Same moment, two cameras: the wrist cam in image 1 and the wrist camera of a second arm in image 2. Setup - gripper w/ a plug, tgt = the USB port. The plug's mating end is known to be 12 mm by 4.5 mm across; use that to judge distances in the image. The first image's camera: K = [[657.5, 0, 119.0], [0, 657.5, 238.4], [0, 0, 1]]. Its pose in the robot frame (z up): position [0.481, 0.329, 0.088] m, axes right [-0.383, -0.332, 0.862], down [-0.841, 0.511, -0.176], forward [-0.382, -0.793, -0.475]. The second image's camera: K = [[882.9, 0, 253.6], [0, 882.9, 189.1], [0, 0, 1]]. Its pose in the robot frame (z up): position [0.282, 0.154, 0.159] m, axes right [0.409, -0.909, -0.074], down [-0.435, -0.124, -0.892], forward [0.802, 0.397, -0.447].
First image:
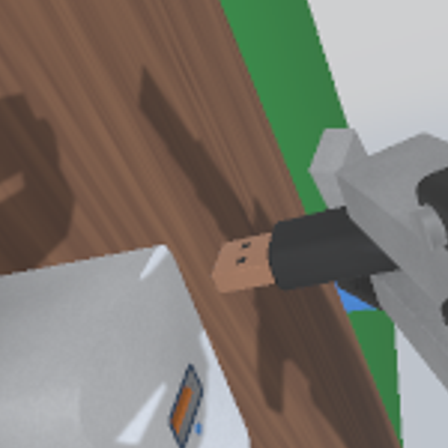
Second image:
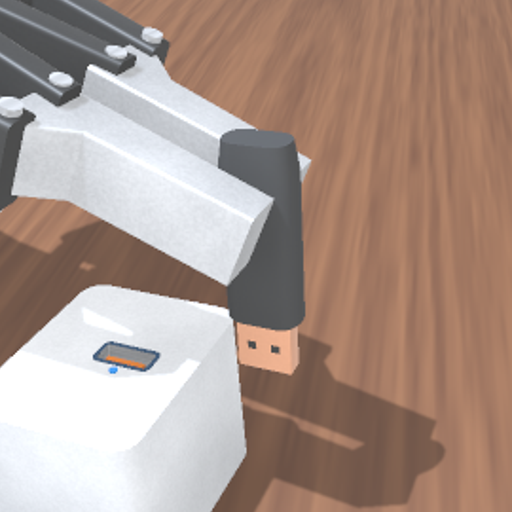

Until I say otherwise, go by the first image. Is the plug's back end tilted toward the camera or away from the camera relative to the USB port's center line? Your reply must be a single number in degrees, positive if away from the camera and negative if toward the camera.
-1
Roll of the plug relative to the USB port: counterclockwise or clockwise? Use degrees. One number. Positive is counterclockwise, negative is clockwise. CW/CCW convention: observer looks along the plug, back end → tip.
+1
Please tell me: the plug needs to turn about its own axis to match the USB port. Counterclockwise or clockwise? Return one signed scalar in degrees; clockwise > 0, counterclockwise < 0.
+1
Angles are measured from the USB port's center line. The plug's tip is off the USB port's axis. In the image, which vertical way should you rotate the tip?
Up
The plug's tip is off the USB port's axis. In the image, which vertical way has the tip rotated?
Down
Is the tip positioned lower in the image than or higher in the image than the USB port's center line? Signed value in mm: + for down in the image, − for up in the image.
-24
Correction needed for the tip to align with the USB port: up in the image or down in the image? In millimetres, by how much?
Down, 24 mm
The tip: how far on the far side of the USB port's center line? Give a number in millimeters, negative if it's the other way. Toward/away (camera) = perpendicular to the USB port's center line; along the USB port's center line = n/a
+22
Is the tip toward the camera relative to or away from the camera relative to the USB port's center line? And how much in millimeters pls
Away, 22 mm
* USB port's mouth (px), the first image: [186, 405]
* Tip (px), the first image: [220, 268]
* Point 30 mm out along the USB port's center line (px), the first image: [375, 393]
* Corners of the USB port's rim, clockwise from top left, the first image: [190, 368], [200, 390], [182, 445], [170, 421]
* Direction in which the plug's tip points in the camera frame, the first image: [-0.85, 0.21, 0.49]
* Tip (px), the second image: [269, 363]
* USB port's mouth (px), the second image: [126, 356]
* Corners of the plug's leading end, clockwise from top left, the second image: [247, 352], [299, 363], [291, 375], [239, 364]
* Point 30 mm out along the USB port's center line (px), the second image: [106, 239]
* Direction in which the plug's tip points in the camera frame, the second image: [0.05, 0.91, 0.41]
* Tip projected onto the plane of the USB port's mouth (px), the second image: [269, 368]
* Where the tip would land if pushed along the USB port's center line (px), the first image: [215, 268]
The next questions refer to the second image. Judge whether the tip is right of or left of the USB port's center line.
Right
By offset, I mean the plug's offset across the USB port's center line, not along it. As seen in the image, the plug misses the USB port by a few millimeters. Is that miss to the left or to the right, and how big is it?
To the right, 30 mm
